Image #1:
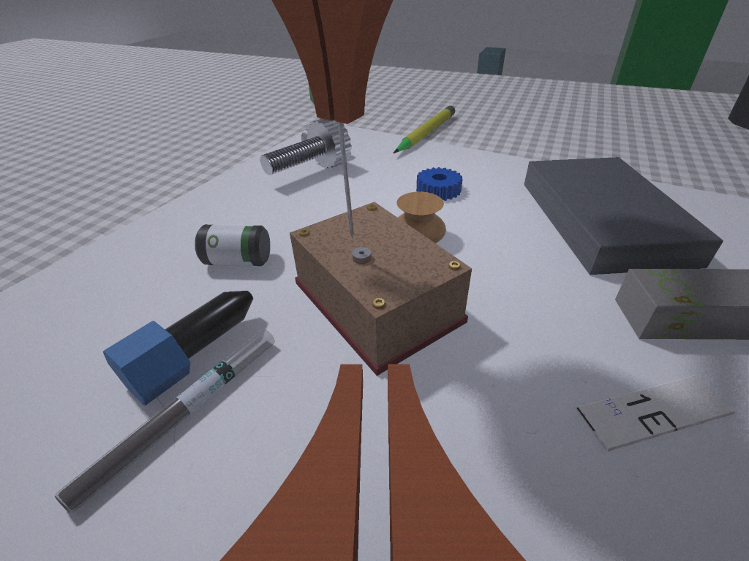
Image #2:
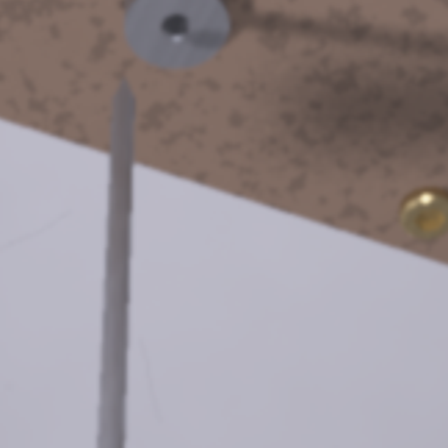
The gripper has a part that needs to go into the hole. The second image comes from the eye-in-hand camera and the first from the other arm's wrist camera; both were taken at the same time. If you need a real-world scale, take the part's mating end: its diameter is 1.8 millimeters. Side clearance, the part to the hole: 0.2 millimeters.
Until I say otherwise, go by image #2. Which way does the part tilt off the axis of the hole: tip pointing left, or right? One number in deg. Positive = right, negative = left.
1
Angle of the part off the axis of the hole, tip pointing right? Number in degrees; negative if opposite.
1
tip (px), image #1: [352, 238]
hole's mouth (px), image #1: [361, 252]
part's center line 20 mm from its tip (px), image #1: [348, 198]
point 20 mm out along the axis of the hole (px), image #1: [359, 214]
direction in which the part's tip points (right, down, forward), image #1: [0.05, 0.77, 0.63]
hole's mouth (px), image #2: [176, 26]
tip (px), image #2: [124, 78]
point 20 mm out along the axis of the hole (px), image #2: [182, 186]
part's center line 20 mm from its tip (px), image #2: [118, 252]
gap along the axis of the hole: 7 mm
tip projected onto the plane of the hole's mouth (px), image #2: [124, 29]
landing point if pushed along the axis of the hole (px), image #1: [353, 250]
